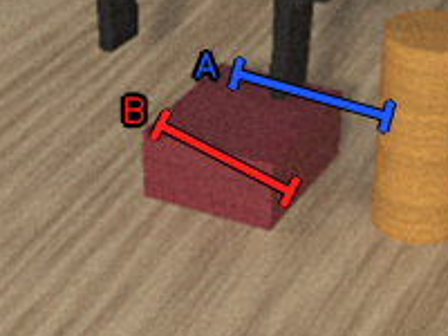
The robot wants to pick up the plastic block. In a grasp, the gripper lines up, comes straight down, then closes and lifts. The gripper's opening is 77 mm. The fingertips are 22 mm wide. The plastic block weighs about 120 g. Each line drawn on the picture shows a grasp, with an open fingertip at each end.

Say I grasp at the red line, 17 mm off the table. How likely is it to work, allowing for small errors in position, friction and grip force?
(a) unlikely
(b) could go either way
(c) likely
c
